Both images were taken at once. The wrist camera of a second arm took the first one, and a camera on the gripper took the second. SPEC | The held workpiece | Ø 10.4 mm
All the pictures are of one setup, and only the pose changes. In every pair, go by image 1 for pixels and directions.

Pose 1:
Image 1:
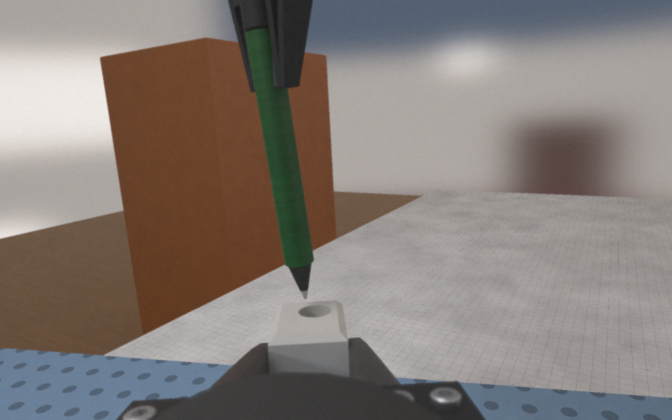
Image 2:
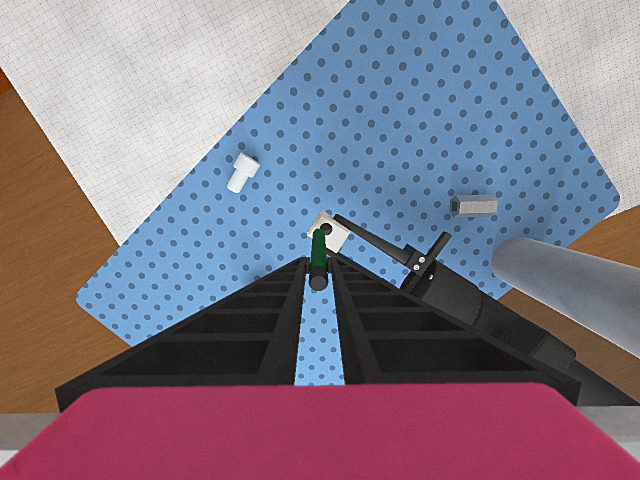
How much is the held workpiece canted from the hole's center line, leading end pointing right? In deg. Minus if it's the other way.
+6

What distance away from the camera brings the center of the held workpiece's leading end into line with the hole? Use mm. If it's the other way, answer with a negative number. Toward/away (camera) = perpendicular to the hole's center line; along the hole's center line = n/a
-5.6

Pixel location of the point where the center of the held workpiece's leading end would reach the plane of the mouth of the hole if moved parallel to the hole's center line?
(305, 306)

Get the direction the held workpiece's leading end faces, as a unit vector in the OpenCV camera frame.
[0.13, 0.96, 0.24]

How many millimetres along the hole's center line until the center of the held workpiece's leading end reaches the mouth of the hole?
2.8 mm

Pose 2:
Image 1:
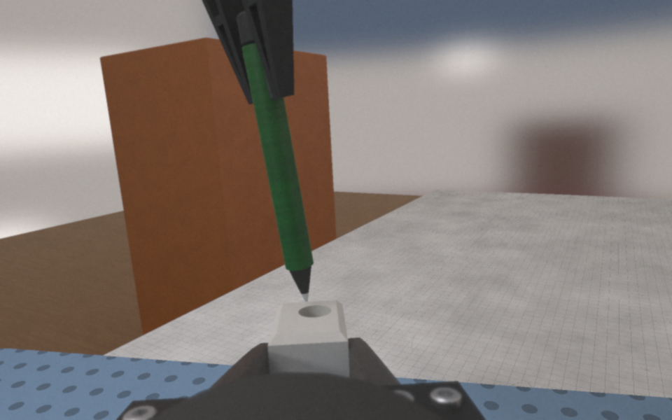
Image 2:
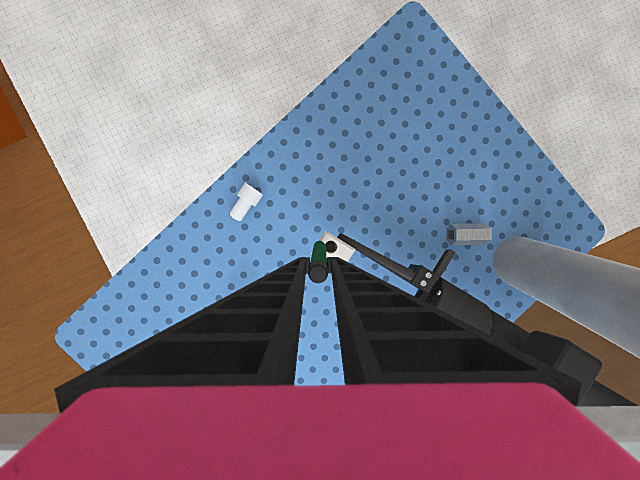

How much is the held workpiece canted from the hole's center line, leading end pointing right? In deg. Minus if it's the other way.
+7

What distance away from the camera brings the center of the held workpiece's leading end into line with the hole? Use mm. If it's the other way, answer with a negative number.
-10.0

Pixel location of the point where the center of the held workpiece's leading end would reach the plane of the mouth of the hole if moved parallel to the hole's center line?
(306, 301)

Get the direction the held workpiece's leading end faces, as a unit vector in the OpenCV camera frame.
[0.16, 0.96, 0.22]

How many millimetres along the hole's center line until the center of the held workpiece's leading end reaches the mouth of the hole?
0.2 mm

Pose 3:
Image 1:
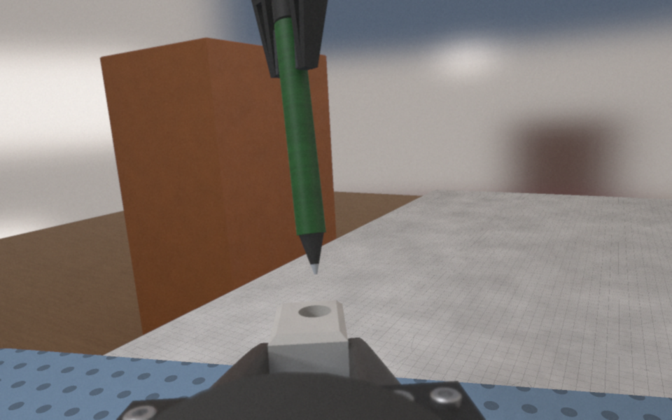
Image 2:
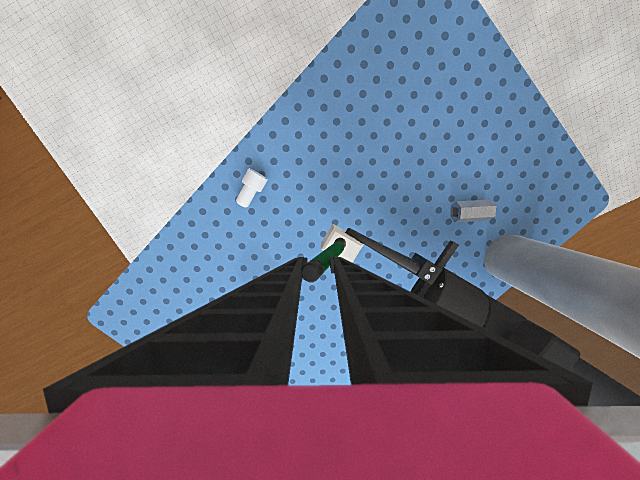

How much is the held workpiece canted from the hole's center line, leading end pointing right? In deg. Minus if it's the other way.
+3

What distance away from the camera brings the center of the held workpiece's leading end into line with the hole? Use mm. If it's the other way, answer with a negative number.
-1.1

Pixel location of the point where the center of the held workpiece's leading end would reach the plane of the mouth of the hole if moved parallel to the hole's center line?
(317, 309)

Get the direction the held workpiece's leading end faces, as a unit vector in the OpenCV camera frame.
[0.11, 0.99, -0.09]

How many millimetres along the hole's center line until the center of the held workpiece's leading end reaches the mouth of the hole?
12.9 mm
